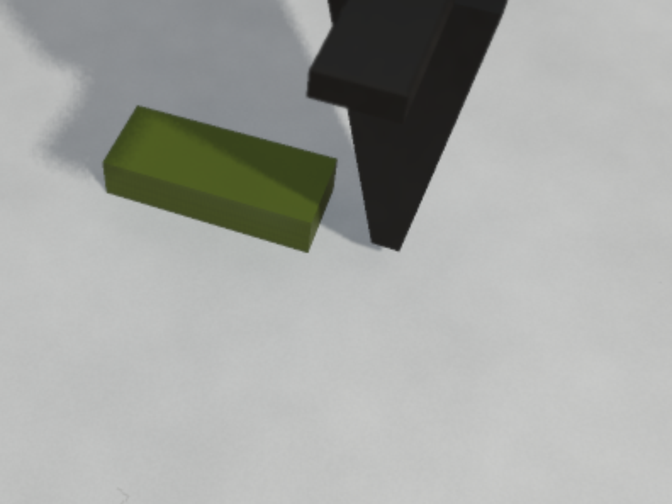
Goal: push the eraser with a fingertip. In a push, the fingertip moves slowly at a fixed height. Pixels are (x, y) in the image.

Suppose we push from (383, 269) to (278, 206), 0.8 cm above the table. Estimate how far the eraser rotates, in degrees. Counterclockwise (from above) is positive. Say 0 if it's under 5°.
0
